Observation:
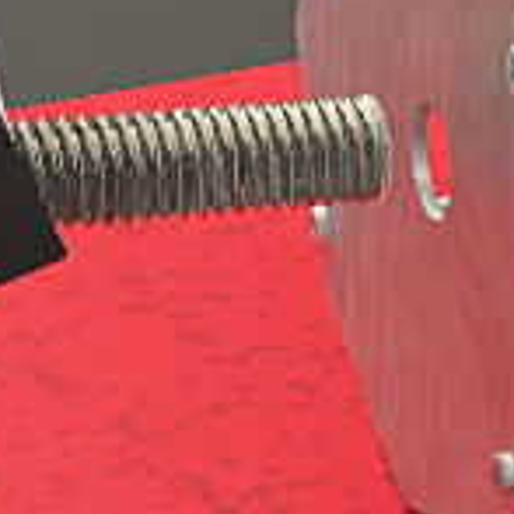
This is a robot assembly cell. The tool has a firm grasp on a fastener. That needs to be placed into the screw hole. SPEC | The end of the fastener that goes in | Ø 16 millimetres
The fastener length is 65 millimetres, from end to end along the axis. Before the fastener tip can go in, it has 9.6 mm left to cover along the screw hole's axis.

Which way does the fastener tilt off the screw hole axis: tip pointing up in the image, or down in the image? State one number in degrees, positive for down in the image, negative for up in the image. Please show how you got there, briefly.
Tip at [375, 148]
30 mm back along its center line: [165, 164]
If it were straight, that would be at [165, 167]
The difference has a component of 2.3 px up in the image
At about 7.27 px/mm, that's 2.3 / 7.27 = 0.3 mm
Its tail end leans asin(0.3 / 30) = 1° that way, so its tip points down in the image
Answer: 1
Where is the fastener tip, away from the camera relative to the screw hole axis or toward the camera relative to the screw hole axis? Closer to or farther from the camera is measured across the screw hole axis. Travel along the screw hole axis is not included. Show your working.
Tip at [375, 148], screw hole at [430, 161]
Gap along the axis ≈ 9.6 mm
Pushed straight in, it lands at [438, 142]
Its miss has a component of 9.7 px toward the camera
Scale that way ≈ 2.13 px/mm
Offset = 9.7 / 2.13 = 4.6 mm
Answer: Toward
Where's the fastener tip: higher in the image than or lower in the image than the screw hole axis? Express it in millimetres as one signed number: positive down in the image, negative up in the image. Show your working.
Tip at [375, 148], screw hole at [430, 161]
Gap along the axis ≈ 9.6 mm
Pushed straight in, it lands at [438, 142]
Its miss has a component of 18.5 px up in the image
Scale that way ≈ 6.77 px/mm
Offset = 18.5 / 6.77 = 2.7 mm
Answer: -2.7
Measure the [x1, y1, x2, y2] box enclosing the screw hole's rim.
[411, 103, 450, 220]
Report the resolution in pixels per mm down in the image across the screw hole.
6.7
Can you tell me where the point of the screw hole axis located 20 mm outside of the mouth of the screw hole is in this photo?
[298, 174]
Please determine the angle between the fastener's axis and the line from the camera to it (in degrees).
73°
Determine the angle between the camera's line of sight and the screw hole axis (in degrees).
72°
